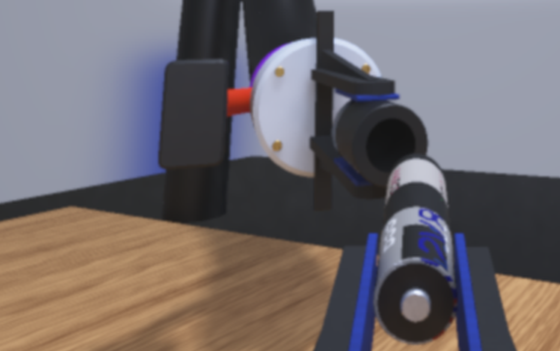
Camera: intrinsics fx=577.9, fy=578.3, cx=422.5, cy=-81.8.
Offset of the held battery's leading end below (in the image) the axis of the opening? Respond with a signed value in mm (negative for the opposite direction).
+6
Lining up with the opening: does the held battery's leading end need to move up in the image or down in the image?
up
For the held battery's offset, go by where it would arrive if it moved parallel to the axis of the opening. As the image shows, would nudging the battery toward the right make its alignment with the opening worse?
Yes
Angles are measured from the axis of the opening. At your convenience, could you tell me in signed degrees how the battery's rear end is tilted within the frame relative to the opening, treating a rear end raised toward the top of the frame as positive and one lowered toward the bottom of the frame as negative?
-10°
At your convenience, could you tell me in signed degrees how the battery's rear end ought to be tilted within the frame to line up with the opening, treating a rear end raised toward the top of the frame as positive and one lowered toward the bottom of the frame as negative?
+10°
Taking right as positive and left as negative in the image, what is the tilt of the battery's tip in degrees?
17°
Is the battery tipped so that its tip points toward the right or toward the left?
Its tip points toward the right.
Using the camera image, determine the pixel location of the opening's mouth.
[391, 145]
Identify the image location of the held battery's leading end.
[416, 181]
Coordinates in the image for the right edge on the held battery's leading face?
[444, 183]
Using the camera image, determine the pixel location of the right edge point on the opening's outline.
[415, 144]
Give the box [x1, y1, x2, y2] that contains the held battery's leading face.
[388, 153, 444, 210]
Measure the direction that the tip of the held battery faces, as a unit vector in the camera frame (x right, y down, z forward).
[-0.01, 0.05, 1.00]
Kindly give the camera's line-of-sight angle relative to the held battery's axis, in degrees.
22°
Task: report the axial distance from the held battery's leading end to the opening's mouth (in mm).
22 mm
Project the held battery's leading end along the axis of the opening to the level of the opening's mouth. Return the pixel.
[393, 165]
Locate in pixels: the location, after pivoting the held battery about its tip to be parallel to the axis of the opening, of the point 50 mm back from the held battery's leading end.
[503, 242]
